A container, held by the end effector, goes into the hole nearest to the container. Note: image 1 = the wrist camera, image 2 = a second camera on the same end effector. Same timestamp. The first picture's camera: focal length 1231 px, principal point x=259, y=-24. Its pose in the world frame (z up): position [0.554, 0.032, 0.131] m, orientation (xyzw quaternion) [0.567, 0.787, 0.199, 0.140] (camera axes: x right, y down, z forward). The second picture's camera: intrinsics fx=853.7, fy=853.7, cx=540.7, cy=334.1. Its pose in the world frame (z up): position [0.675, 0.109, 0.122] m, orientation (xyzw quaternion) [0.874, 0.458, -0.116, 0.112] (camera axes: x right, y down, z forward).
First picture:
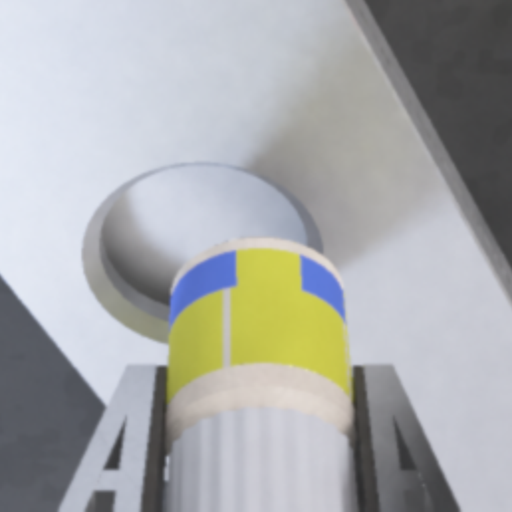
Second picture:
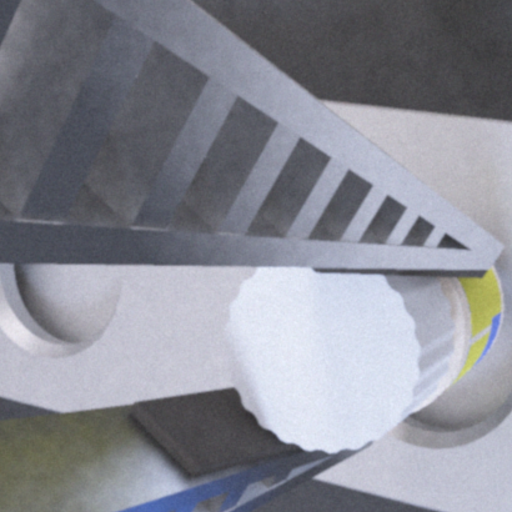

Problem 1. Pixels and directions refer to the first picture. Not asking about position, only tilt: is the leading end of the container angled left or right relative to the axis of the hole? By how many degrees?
left, 1°

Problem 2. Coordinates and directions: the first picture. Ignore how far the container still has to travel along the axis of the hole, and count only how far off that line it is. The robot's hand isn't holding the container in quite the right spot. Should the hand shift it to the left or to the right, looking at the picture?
It should shift it to the left.

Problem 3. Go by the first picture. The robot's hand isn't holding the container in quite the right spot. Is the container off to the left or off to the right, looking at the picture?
It's off to the right.

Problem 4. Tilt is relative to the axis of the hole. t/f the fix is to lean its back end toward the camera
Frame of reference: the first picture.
true

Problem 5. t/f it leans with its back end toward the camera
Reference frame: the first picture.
false

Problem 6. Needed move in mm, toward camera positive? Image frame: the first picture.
-1.6 mm

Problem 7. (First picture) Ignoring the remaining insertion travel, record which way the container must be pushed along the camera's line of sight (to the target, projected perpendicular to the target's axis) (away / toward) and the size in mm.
Away, 1.6 mm
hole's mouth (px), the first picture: x=202, y=260
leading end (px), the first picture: x=257, y=281
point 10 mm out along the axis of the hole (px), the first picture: x=199, y=316
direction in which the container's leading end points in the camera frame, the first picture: [-0.02, -0.61, 0.79]
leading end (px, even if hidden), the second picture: x=431, y=300
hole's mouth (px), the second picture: x=430, y=343
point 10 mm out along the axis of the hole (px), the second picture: x=397, y=350
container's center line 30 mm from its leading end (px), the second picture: x=343, y=341
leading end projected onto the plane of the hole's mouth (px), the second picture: x=448, y=298
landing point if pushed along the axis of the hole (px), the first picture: x=257, y=251

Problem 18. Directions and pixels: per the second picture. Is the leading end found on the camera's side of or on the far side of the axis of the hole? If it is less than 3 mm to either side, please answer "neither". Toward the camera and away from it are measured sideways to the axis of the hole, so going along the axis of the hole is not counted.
camera's side

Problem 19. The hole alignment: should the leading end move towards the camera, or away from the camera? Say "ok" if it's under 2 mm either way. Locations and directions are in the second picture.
away

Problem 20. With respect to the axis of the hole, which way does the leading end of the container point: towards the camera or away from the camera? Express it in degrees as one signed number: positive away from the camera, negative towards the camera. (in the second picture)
7

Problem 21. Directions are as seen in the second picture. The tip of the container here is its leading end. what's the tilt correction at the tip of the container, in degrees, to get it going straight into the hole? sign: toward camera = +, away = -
+7°

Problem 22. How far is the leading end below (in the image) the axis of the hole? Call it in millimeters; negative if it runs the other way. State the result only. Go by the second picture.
-5.7

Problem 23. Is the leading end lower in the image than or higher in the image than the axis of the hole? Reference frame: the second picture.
higher
